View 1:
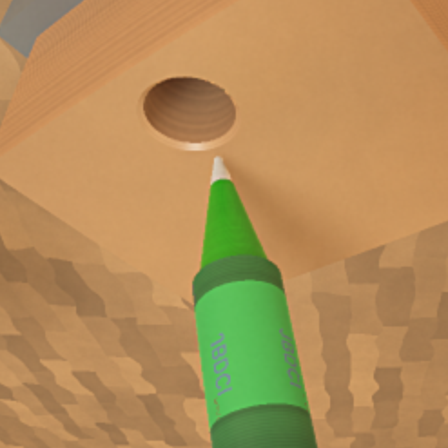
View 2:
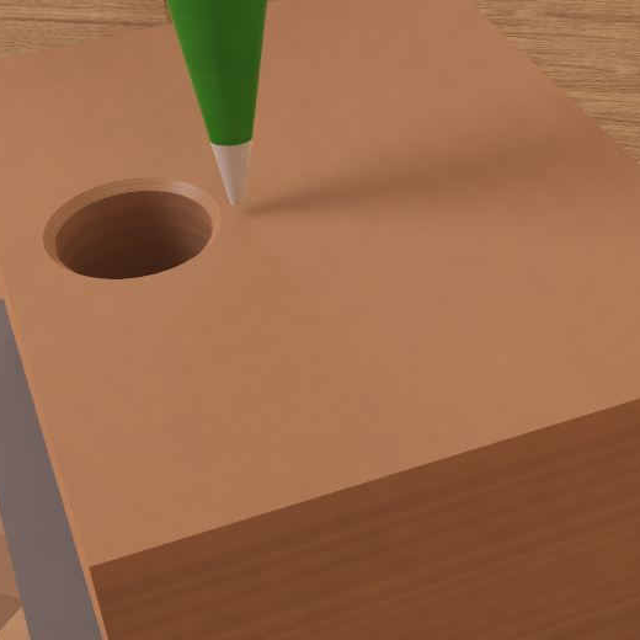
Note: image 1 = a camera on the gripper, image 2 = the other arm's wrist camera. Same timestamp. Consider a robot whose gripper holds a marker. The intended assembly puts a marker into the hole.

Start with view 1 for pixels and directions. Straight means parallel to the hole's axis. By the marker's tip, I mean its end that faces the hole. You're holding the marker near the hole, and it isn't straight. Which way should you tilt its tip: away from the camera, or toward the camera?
toward

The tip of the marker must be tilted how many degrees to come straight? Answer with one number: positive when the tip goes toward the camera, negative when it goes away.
+6°

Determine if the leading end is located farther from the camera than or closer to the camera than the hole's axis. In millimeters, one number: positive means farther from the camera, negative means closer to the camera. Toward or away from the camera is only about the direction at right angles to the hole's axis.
9.7

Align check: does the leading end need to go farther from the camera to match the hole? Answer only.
no

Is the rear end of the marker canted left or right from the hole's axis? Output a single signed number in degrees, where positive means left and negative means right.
-11

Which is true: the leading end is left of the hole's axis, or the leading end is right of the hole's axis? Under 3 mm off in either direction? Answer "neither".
right

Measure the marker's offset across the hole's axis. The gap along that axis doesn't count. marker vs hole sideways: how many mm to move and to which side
6.9 mm, left

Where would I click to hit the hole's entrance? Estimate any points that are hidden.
(188, 115)

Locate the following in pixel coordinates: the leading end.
(218, 159)

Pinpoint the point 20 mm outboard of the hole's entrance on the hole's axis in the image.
(174, 199)

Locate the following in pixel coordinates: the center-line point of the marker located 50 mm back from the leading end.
(254, 387)

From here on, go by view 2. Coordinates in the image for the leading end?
(237, 202)

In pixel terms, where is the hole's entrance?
(132, 225)

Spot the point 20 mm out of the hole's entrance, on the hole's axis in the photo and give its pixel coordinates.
(101, 64)

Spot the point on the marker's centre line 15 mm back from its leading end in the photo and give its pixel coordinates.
(224, 71)

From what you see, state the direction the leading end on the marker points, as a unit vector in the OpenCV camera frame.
[0.05, 0.88, 0.46]

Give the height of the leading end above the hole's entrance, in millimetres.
1.3 mm

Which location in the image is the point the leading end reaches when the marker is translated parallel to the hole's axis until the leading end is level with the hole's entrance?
(238, 212)

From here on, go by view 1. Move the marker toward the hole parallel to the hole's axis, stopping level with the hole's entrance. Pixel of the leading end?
(218, 154)
